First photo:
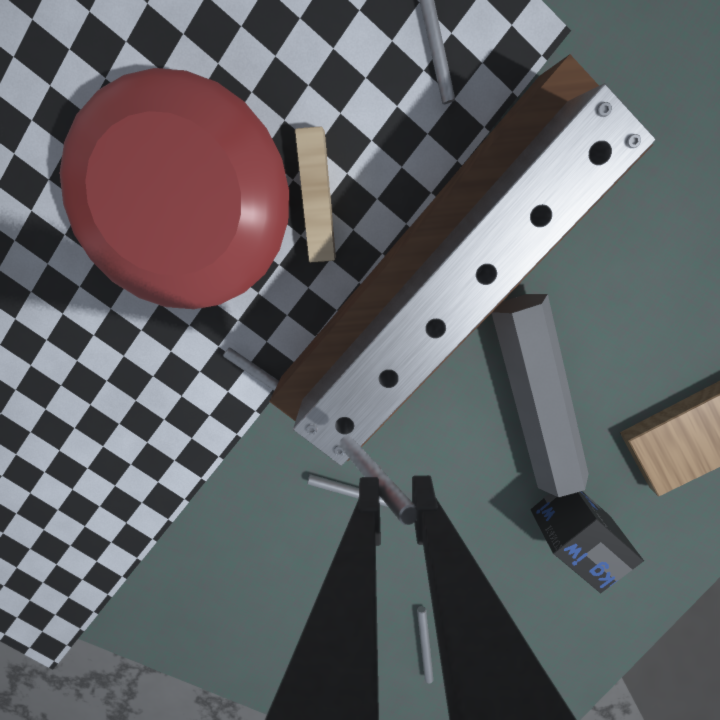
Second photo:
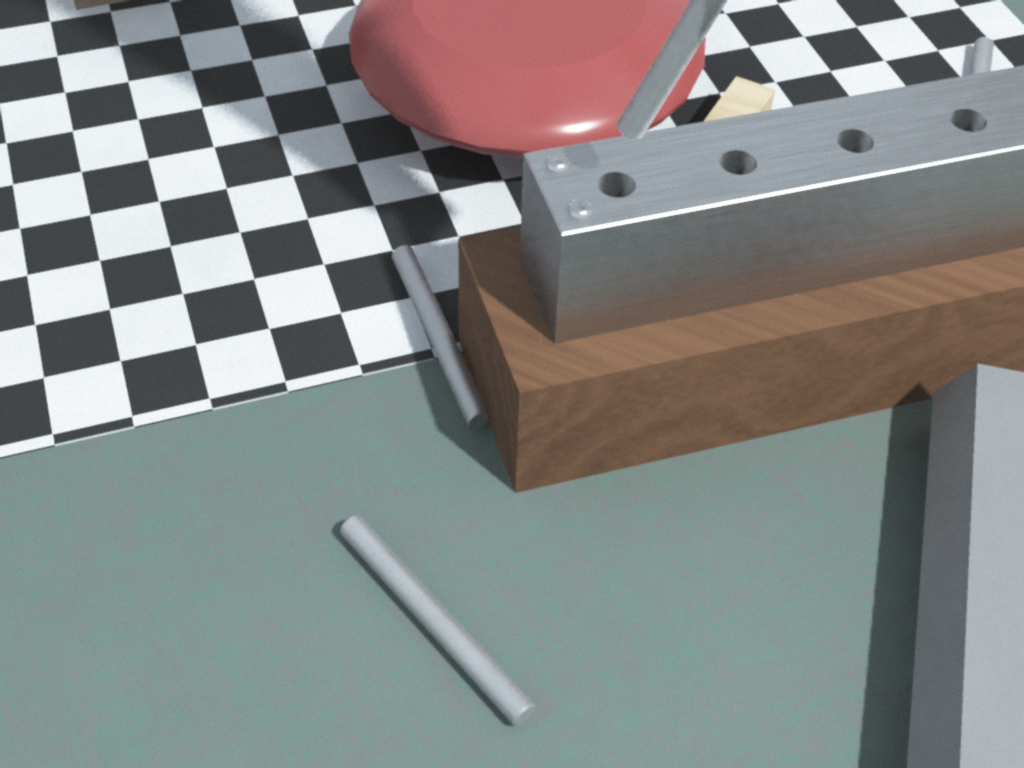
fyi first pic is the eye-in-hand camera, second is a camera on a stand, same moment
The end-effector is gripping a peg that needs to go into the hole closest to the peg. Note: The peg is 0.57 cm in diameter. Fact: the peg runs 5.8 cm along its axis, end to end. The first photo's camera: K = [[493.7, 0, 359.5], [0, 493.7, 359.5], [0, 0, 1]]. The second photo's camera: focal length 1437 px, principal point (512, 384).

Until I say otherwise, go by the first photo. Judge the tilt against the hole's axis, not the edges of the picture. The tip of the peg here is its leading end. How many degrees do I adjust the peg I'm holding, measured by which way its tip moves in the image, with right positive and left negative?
18°
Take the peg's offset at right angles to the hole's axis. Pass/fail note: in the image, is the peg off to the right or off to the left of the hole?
Off to the right
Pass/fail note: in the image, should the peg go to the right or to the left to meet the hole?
To the left
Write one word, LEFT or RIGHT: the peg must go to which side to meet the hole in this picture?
LEFT
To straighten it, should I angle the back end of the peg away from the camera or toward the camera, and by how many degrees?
Away from the camera, 10 degrees
